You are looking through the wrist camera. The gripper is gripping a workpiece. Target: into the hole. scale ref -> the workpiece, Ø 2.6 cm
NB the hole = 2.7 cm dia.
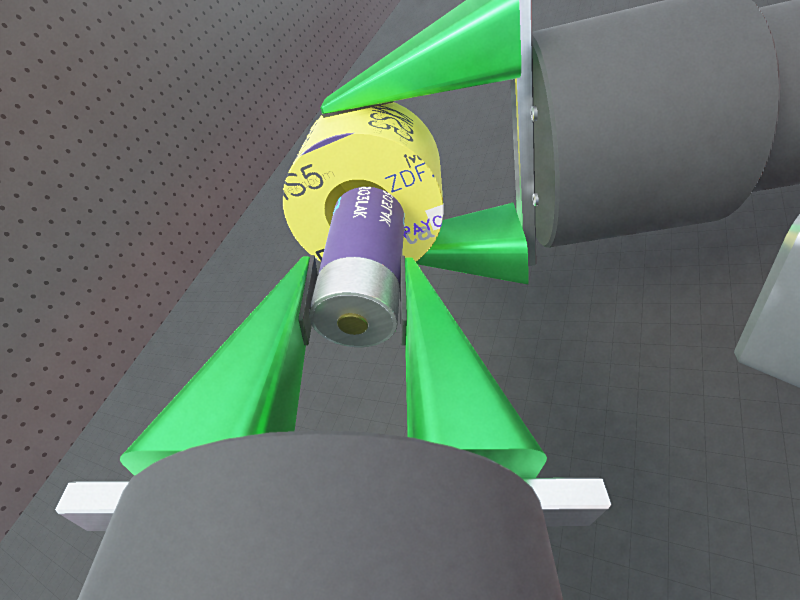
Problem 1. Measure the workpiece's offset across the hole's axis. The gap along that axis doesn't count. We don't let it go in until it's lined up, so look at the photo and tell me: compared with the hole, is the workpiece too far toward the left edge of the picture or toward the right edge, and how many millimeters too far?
Toward the right edge, 3.4 mm
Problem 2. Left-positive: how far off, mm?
-3.4 mm
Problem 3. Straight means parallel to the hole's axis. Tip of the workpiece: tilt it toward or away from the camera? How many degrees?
Away, 7°
